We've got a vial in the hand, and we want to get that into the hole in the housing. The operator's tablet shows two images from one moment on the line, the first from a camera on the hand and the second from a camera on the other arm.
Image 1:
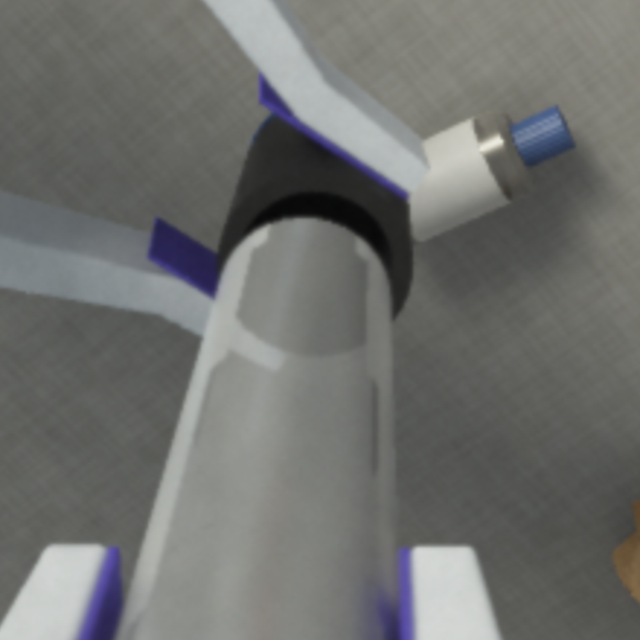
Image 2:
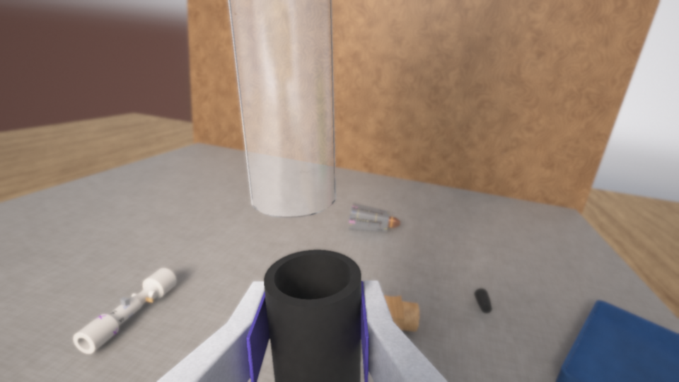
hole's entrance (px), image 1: (315, 266)
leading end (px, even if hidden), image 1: (304, 297)
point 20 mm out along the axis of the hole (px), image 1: (309, 316)
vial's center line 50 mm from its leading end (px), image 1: (281, 479)
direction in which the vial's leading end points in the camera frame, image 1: [0.03, -0.29, 0.96]
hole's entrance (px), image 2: (313, 274)
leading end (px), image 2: (294, 201)
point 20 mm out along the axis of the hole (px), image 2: (309, 214)
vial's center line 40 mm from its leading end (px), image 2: (283, 40)
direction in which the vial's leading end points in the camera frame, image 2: [0.01, 0.93, 0.36]
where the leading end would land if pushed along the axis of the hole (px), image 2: (299, 280)
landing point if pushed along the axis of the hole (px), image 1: (312, 236)
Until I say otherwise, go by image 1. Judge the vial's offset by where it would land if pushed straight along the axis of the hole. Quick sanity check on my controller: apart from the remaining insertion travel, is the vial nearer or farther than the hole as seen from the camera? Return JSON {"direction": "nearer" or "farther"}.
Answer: {"direction": "nearer"}
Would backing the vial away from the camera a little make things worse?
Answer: No
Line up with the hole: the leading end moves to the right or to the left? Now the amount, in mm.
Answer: right, 1 mm
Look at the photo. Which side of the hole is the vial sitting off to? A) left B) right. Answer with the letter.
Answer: A
